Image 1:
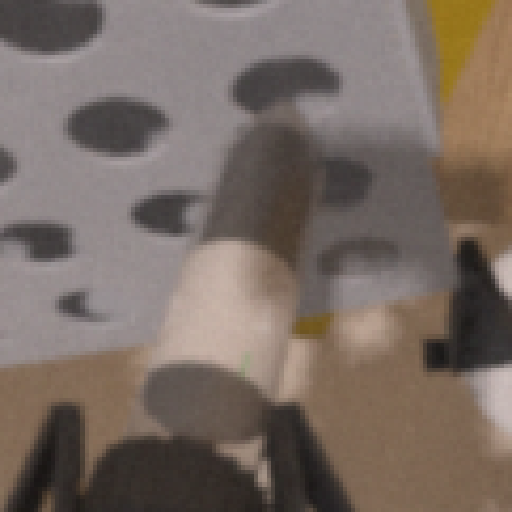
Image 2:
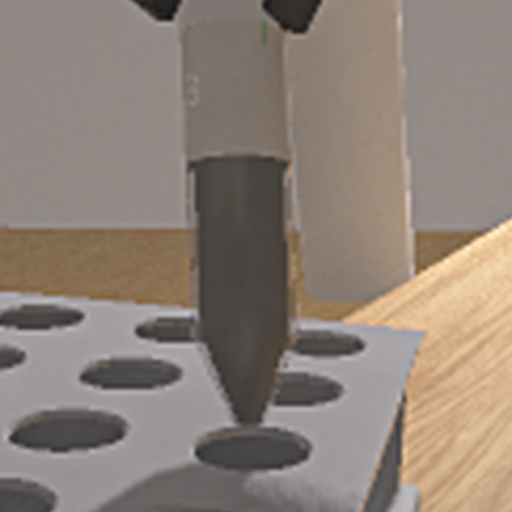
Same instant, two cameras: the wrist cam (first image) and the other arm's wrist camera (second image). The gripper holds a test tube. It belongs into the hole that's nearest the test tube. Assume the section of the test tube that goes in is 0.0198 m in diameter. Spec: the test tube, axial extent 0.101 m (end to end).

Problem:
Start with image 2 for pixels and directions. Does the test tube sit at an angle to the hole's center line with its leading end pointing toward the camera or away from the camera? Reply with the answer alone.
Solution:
toward
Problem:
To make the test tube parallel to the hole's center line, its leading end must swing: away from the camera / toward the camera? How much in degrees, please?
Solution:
away, 21.1°
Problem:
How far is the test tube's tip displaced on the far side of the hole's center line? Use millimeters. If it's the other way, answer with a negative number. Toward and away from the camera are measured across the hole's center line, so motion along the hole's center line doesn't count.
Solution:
-0.1
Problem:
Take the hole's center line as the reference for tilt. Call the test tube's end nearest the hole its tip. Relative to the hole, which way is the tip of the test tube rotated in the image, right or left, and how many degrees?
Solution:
Right, 3.5 degrees
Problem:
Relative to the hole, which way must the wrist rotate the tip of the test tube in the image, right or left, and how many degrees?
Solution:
Left, 3.5 degrees
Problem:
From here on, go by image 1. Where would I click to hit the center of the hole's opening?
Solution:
[287, 94]
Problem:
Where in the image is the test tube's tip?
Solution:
[286, 109]
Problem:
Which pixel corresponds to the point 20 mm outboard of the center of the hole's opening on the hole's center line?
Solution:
[295, 177]
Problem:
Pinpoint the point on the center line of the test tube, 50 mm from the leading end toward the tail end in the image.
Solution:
[238, 286]
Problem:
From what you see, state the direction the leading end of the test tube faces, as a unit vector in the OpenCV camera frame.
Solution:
[0.25, -0.62, 0.74]
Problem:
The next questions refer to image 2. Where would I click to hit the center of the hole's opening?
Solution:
[252, 447]
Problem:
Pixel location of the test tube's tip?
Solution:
[249, 430]
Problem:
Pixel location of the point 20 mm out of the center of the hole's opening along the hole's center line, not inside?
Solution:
[254, 346]
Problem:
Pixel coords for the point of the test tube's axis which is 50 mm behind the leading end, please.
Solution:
[239, 167]
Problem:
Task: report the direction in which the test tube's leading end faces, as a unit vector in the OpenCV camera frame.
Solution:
[0.04, 1.00, -0.03]
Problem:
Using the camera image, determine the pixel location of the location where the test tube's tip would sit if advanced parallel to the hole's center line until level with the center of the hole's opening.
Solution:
[249, 447]
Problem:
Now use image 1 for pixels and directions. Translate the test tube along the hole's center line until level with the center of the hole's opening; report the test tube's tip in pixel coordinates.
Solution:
[284, 95]
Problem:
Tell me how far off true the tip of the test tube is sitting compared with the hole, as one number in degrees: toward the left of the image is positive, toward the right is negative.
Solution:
-11.8°
